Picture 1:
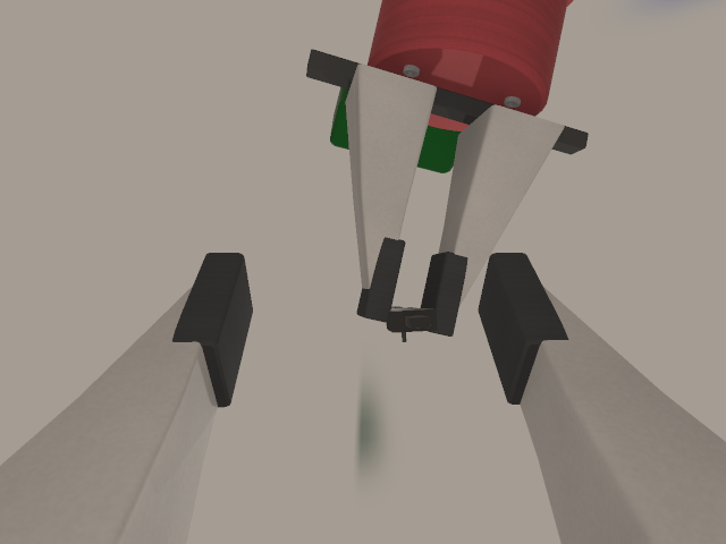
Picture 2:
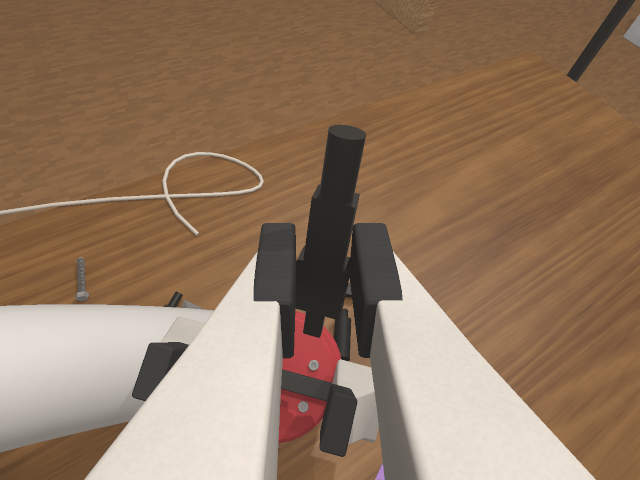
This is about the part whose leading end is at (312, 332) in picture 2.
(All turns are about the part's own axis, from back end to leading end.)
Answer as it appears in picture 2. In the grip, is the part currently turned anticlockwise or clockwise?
clockwise
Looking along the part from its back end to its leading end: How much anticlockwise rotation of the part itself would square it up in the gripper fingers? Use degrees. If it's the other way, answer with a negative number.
15
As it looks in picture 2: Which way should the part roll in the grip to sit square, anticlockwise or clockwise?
anticlockwise
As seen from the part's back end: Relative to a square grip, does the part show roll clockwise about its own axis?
yes
